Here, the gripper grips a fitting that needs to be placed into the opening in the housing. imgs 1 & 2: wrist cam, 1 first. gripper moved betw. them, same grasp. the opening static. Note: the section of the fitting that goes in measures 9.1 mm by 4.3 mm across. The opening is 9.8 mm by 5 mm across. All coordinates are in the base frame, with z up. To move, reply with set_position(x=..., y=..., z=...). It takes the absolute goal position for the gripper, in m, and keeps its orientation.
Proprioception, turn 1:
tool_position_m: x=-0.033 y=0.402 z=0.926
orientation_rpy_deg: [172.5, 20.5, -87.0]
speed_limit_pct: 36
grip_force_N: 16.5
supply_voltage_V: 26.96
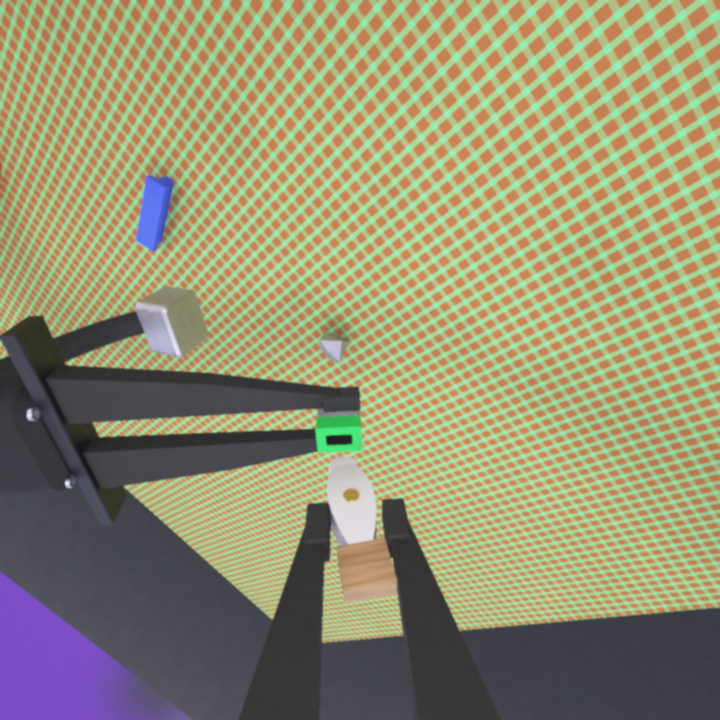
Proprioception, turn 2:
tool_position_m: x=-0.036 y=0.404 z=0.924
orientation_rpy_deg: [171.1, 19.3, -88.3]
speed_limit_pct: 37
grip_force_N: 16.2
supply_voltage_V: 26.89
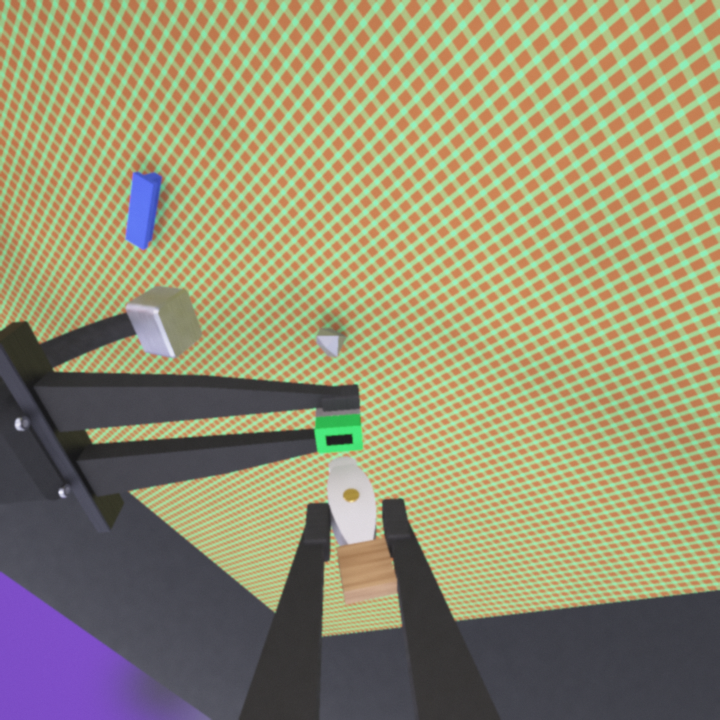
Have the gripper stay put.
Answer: set_position(x=-0.036, y=0.404, z=0.924)
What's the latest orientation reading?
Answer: [171.1, 19.3, -88.3]
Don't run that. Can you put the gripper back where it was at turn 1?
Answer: set_position(x=-0.033, y=0.402, z=0.926)
